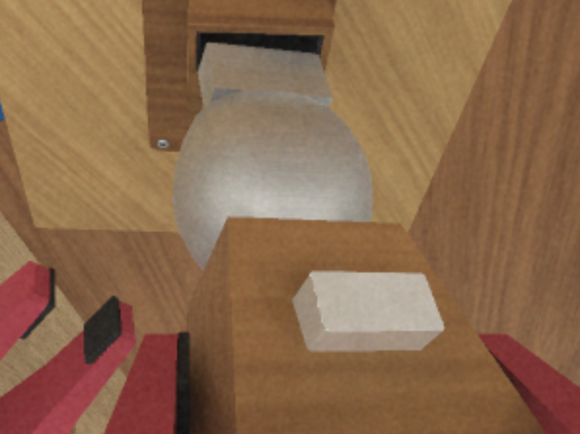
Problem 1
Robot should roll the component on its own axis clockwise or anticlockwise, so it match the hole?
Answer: anticlockwise
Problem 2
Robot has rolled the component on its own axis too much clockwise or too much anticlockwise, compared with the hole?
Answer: clockwise
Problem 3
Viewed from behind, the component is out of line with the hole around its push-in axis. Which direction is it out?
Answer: Clockwise
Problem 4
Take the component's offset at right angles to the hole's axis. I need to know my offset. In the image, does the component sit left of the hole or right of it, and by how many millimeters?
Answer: Left of it, 2.1 mm
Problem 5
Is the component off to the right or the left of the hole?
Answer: It's off to the left.
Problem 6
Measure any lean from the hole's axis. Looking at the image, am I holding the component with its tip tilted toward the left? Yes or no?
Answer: Yes
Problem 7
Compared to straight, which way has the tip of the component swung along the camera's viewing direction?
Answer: Toward the camera
